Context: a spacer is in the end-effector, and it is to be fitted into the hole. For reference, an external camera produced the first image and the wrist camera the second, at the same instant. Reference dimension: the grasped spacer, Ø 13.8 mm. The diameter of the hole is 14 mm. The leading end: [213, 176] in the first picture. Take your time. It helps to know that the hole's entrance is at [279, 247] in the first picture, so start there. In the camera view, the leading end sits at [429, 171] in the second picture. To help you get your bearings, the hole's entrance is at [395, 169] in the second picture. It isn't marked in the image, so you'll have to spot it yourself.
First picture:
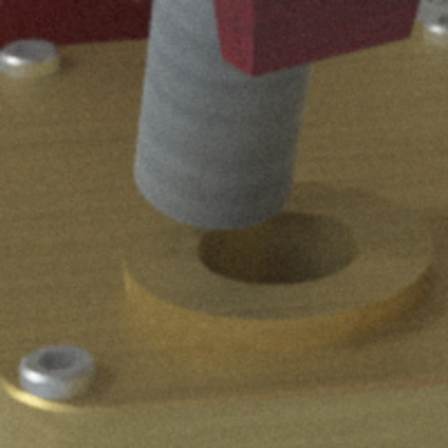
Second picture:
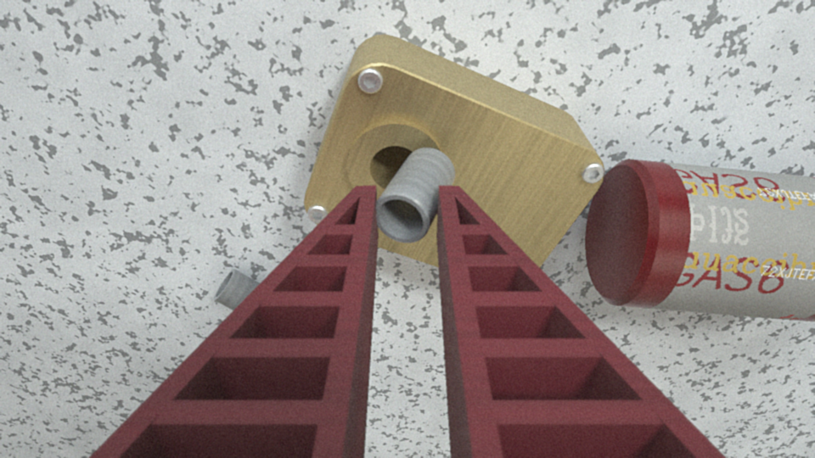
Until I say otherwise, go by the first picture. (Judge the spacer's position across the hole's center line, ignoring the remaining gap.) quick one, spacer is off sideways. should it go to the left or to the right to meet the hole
to the right

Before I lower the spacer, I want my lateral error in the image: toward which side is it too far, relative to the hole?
The left.

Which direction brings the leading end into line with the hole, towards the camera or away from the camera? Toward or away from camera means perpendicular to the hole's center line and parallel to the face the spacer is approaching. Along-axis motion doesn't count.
Towards

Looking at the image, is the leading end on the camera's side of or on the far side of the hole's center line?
Far side

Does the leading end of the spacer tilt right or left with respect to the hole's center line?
Left

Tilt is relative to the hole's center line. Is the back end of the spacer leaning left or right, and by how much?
Right, 9°

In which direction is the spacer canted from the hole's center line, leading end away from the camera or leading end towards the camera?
Away
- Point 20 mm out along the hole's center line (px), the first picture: [270, 27]
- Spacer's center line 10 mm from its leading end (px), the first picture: [226, 86]
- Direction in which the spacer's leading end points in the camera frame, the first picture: [-0.16, 0.71, 0.68]
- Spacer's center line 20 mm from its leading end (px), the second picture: [405, 210]
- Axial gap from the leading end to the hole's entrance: 3 mm
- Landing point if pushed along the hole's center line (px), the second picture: [429, 165]
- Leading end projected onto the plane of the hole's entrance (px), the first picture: [215, 211]
